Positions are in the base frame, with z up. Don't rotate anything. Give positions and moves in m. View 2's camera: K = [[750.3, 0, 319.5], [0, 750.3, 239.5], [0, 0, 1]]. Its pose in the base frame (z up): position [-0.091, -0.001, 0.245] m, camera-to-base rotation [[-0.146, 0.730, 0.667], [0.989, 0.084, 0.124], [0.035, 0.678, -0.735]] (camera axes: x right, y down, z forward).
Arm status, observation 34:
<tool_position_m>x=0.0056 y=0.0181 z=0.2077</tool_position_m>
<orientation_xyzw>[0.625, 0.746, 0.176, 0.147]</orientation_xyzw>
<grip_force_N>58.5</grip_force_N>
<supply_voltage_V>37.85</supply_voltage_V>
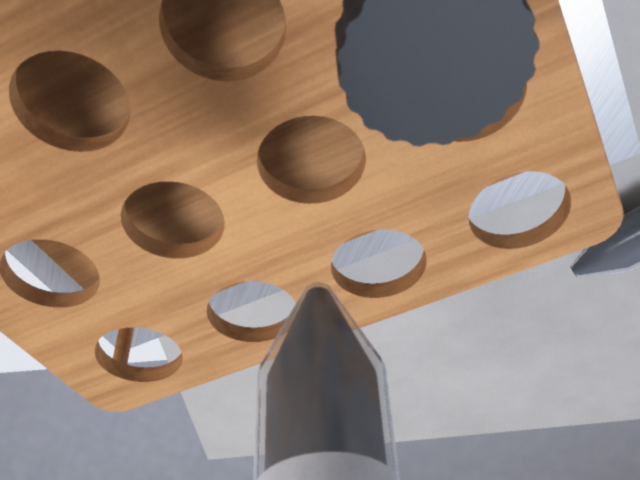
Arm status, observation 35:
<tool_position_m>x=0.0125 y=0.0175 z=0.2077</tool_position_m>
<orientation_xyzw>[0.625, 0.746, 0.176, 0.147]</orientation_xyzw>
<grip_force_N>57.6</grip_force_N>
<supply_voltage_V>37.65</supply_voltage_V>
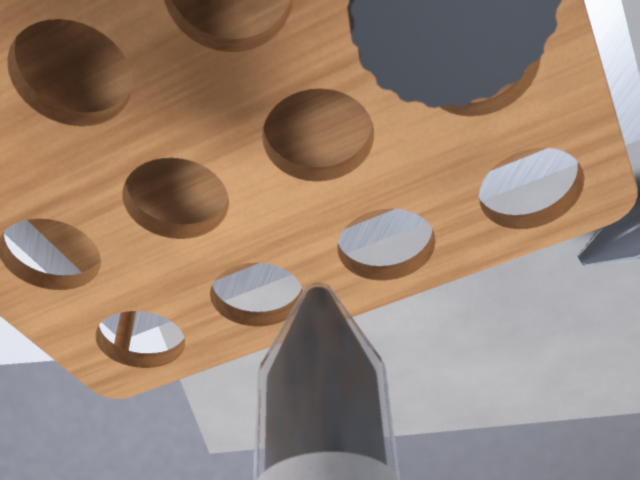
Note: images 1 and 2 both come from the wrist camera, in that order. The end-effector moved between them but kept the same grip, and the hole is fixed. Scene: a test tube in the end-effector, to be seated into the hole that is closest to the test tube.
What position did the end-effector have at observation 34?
x=0.0056 y=0.0181 z=0.2077
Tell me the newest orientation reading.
[0.625, 0.746, 0.176, 0.147]
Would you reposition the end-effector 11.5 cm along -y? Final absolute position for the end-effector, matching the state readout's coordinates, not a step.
x=0.0125 y=-0.0975 z=0.2077
